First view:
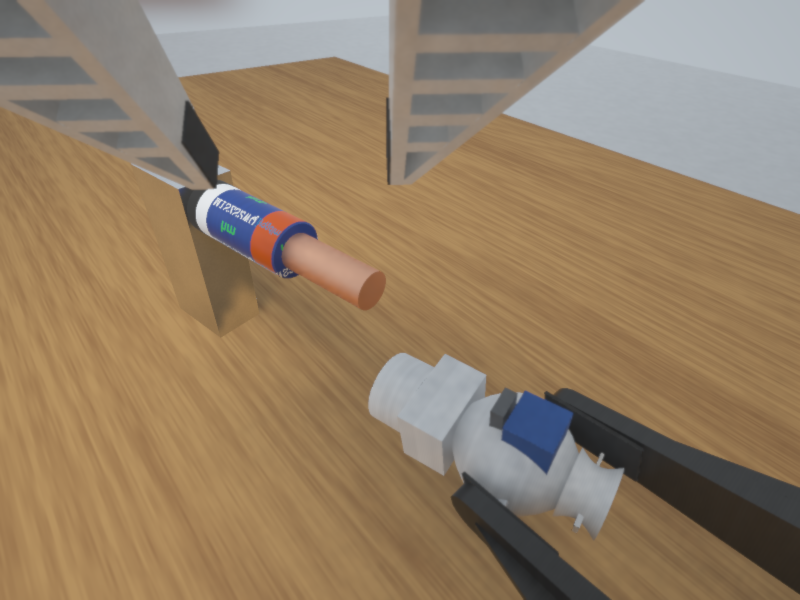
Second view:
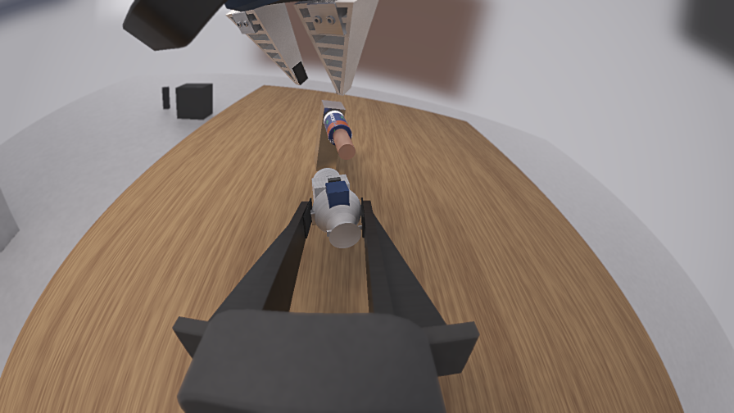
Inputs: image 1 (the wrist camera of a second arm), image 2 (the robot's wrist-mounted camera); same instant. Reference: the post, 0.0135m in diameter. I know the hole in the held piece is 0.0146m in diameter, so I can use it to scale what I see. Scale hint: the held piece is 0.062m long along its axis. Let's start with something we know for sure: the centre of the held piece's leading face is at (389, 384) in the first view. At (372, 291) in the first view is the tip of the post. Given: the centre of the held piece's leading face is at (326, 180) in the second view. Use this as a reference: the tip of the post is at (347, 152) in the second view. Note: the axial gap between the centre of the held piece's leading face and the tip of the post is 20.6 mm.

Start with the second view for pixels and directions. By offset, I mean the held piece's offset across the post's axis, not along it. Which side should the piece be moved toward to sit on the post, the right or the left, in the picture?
right
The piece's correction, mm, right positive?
20.6 mm
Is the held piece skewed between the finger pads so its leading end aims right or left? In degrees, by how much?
14° left
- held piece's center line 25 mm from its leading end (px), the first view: (465, 425)
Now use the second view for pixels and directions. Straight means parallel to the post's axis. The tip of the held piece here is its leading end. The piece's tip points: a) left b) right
a
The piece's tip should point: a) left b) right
b
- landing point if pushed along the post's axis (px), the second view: (323, 167)
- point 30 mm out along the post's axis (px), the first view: (452, 333)
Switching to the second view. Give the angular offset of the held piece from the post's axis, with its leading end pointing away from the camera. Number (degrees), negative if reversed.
2
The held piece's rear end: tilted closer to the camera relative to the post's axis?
yes
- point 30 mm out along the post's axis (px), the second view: (354, 170)
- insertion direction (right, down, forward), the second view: [-0.23, -0.59, 0.77]
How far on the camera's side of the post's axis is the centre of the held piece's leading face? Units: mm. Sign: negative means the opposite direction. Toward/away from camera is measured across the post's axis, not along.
-6.6
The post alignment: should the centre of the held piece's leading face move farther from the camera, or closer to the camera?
closer
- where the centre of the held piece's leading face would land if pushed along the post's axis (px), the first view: (337, 351)
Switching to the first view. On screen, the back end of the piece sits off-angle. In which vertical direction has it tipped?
Up
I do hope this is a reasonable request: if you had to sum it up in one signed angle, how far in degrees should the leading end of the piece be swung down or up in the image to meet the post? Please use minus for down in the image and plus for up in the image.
+4°
